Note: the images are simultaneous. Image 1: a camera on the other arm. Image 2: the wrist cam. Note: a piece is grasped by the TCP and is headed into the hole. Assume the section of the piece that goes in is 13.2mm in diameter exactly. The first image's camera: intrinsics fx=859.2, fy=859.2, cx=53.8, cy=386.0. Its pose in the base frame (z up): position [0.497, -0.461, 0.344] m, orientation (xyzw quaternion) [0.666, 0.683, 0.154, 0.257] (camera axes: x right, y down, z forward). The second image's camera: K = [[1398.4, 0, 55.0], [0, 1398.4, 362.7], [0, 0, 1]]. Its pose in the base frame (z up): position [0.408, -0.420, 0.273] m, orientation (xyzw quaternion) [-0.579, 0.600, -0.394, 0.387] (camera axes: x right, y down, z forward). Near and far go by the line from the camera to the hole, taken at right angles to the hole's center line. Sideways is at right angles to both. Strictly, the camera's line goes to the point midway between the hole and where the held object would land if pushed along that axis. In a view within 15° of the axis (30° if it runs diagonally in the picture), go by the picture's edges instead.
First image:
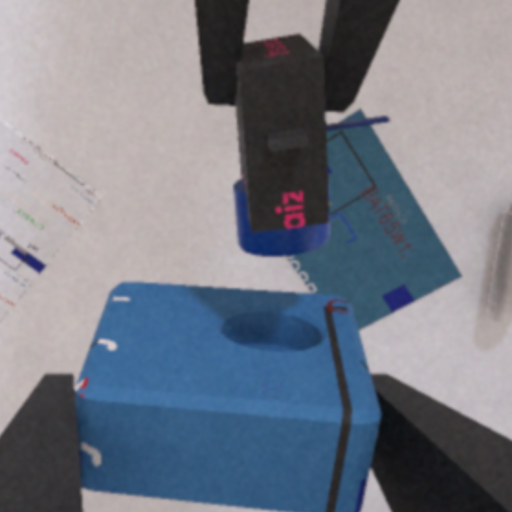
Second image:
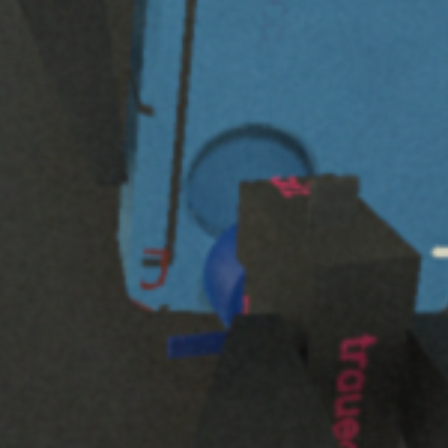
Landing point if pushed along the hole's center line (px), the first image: [274, 316]
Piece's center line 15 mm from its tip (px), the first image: [277, 138]
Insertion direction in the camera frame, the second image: [-0.03, -0.47, 0.88]
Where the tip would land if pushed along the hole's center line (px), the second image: [243, 224]
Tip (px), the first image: [283, 241]
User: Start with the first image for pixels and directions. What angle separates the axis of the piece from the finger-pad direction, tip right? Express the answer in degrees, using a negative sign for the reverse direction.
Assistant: 12
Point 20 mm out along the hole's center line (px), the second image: [282, 261]
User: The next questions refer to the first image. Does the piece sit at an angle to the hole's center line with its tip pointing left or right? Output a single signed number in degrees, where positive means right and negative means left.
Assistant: 10
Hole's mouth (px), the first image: [271, 327]
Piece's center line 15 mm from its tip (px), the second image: [309, 329]
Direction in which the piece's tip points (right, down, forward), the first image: [0.18, 0.88, 0.44]
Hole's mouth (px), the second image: [251, 189]
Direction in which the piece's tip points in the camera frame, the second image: [-0.20, -0.47, 0.86]
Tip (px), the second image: [259, 267]
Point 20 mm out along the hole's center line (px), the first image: [287, 196]
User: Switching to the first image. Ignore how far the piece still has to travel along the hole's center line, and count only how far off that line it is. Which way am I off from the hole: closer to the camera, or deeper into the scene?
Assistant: Deeper into the scene.
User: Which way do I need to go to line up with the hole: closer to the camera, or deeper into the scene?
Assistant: Closer to the camera.
